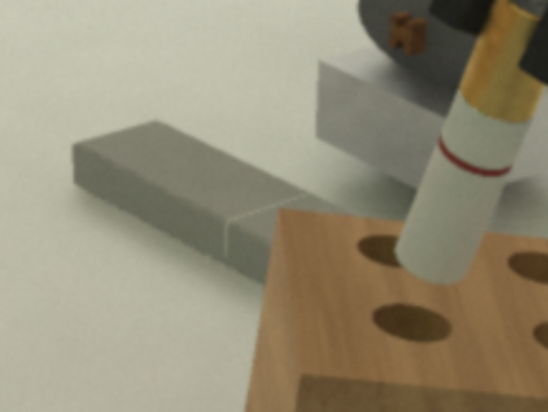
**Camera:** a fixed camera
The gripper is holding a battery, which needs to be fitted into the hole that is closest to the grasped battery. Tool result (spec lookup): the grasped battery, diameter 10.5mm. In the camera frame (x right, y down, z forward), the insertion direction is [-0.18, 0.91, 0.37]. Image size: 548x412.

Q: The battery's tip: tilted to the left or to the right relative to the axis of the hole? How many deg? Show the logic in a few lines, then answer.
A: Tip at x=430, y=261
30 mm back along its center line: x=502, y=86
If it were straight, that would be at x=471, y=59
The difference has a component of 35.8 px to the right
At about 7.59 px/mm, that's 35.8 / 7.59 = 4.7 mm
Its tail end leans asin(4.7 / 30) = 9° that way, so its tip points to the left
So: left, 9 degrees

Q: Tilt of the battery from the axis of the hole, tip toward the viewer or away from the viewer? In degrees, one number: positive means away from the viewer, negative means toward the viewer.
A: +11

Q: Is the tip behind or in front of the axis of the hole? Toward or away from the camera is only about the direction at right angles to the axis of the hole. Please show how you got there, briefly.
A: Tip at x=430, y=261, hole at x=412, y=322
Gap along the axis ≈ 10.7 mm
Pushed straight in, it lands at x=417, y=330
Its miss has a component of 6.3 px toward the viewer
Scale that way ≈ 3.13 px/mm
Offset = 6.3 / 3.13 = 2.0 mm
So: in front
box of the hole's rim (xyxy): [371, 303, 452, 342]
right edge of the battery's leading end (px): x=465, y=273
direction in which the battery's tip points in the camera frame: [-0.31, 0.79, 0.53]
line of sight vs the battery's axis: 55 degrees
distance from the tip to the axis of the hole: 2.2 mm
